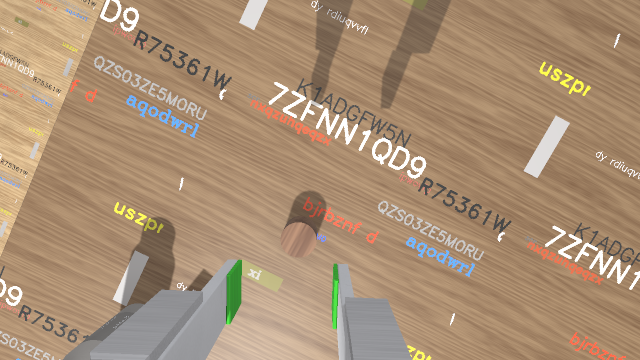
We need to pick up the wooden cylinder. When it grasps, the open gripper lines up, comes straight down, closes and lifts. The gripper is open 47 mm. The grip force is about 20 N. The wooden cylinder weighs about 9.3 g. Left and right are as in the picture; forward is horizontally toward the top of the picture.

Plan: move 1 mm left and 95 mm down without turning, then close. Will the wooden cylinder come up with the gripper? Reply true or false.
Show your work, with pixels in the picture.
Open fingertips: (271, 232) and (328, 234)
Their height above the table: 18 mm
Way in: clear.
The fingers overlap it by 5 mm from their tips.
Width at the pads: 28 mm
Once gripped, the pads press on it head-on.
Weight: about 9.3 g
Center of mass: (299, 236), 4 mm horizontally from the middle of where it's gripped
The pads can hold that.
Answer: true

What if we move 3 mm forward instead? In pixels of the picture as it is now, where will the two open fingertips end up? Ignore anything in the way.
(241, 276) and (332, 279)

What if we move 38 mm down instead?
(257, 255) and (330, 258)
